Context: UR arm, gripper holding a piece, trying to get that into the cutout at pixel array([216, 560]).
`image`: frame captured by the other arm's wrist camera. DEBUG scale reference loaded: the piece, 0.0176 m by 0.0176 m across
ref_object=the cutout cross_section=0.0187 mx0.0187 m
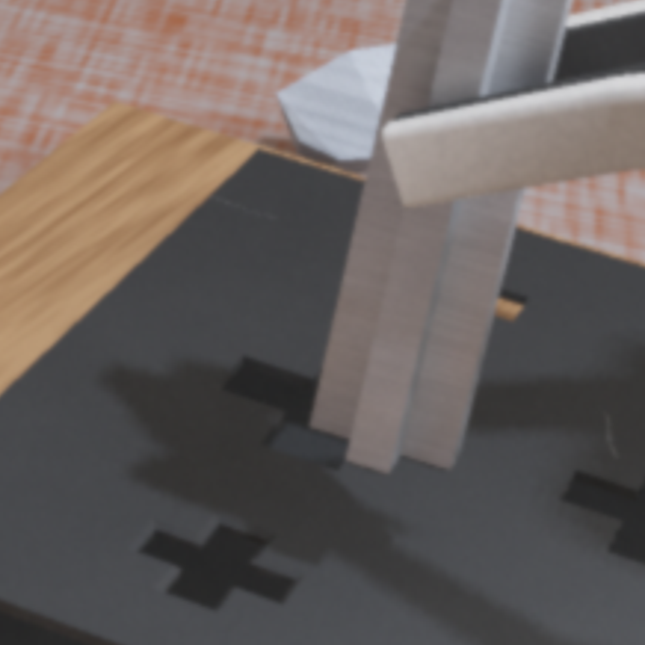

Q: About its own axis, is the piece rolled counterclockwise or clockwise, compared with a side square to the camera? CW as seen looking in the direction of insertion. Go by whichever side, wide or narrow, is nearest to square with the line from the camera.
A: clockwise

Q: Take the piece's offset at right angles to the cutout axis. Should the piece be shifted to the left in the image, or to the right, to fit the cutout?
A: It should be shifted to the left.

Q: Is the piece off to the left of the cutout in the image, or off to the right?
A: It's off to the right.
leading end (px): [383, 445]

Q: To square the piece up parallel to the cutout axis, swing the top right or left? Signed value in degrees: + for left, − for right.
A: +1
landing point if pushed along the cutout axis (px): [359, 556]
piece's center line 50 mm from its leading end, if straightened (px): [464, 67]

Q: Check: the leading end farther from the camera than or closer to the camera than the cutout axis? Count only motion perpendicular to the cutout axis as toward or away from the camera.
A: farther

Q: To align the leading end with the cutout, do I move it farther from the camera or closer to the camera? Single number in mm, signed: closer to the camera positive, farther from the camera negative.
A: +7.8
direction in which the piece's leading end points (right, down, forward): [-0.16, 0.92, 0.36]

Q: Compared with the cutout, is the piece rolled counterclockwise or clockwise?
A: counterclockwise

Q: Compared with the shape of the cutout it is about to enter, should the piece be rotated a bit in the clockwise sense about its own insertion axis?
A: Yes
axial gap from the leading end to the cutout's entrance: 16.1 mm

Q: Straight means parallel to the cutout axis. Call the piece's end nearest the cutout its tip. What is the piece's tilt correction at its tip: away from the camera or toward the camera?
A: The tip needs 5° away from the camera.
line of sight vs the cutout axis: 58°
